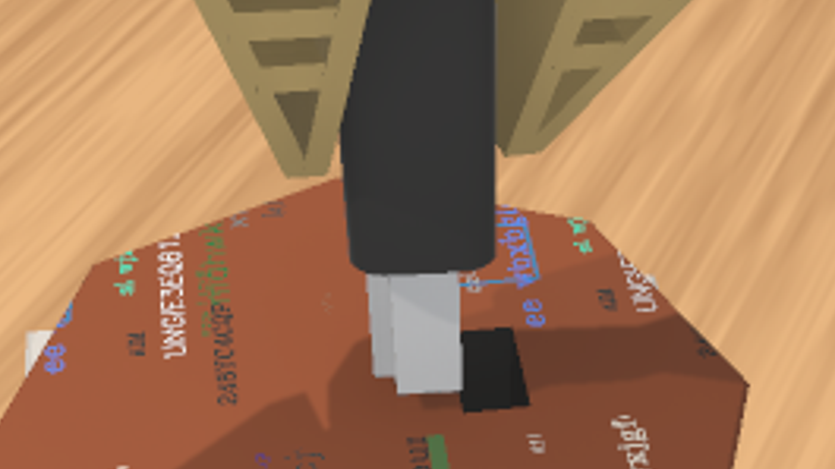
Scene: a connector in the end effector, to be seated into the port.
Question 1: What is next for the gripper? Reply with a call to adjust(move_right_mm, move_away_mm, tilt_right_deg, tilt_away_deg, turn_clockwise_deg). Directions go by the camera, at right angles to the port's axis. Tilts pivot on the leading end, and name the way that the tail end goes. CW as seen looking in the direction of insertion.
adjust(6.5, 0.5, 1, -10, -3)

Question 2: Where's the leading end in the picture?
(426, 362)

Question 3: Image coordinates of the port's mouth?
(488, 368)

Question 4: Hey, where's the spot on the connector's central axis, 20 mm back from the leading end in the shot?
(417, 185)

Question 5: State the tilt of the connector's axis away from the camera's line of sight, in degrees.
56

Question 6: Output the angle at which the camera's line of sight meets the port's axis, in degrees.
46

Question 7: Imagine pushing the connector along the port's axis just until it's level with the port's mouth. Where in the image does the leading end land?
(426, 372)

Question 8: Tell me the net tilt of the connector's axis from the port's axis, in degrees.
10
